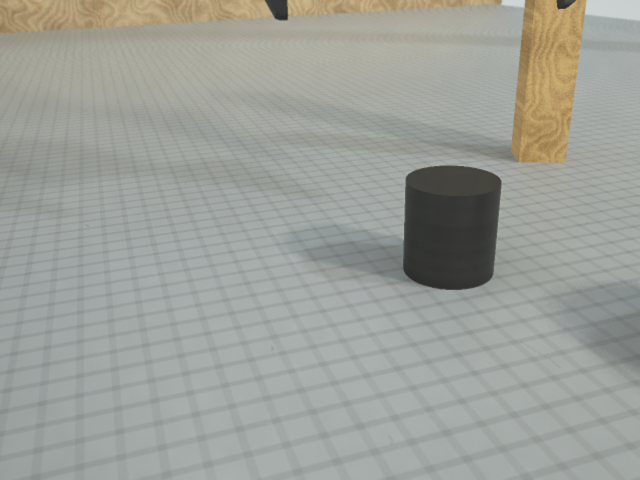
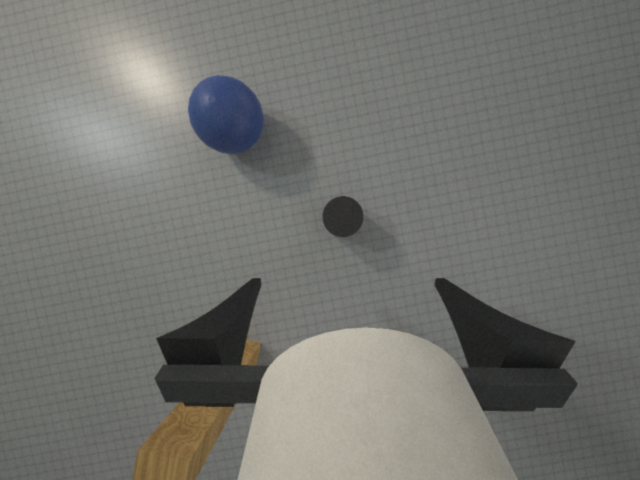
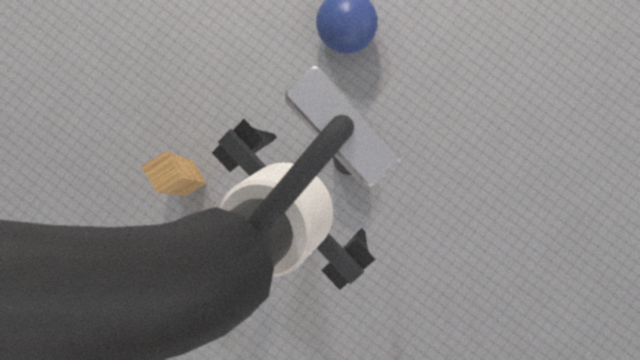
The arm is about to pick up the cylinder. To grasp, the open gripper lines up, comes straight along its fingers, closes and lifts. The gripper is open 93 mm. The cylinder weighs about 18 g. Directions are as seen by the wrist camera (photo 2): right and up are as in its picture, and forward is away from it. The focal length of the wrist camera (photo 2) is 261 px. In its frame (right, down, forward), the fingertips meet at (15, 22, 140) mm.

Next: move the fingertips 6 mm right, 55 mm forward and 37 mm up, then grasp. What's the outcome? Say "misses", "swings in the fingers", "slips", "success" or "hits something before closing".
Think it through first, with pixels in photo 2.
Open fingertips: (285, 220) and (410, 220)
Their height above the table: 21 mm
Way in: clear.
The fingers overlap it by 13 mm from their tips.
Width at the pads: 29 mm
Once gripped, the pads press on it head-on.
Weight: about 18 g
Center of mass: (341, 217)
The pads can hold that.
Answer: success

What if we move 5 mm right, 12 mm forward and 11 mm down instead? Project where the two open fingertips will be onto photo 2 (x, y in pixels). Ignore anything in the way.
(273, 296) and (433, 296)

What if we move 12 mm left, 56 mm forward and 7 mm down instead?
(261, 279) and (385, 279)

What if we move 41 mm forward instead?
(274, 271) and (408, 271)

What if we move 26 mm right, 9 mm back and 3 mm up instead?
(308, 278) and (495, 278)

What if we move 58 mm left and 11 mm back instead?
(140, 284) and (325, 284)

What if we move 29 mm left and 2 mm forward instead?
(209, 280) and (380, 280)

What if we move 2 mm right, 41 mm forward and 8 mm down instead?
(276, 283) and (411, 283)

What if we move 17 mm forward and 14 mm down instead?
(267, 300) and (422, 300)
